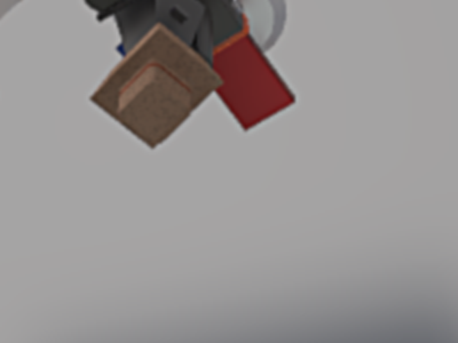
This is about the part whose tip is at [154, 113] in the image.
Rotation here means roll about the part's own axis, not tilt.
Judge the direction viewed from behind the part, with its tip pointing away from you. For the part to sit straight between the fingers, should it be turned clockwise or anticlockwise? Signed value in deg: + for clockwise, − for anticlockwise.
-13.1
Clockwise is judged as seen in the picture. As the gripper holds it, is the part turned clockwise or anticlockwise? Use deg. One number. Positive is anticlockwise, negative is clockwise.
13.1
